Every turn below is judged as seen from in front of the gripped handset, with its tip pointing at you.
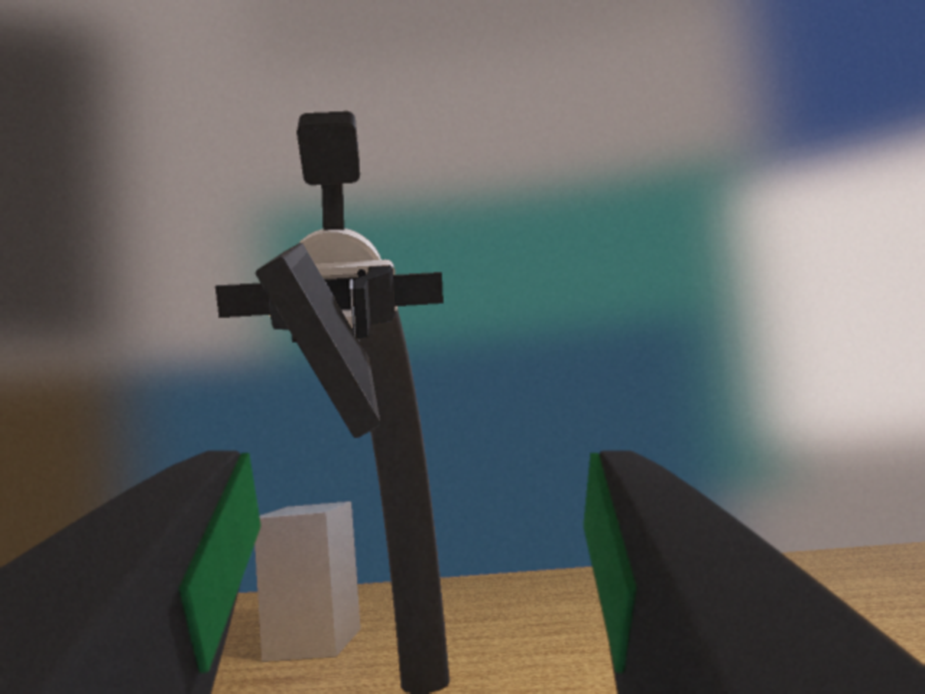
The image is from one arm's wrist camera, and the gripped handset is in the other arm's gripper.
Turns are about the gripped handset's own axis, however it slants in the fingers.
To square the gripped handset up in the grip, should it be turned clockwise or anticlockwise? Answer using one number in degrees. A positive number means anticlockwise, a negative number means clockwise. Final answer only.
-25
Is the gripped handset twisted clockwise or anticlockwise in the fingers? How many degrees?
anticlockwise, 25°
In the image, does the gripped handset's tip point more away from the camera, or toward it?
toward
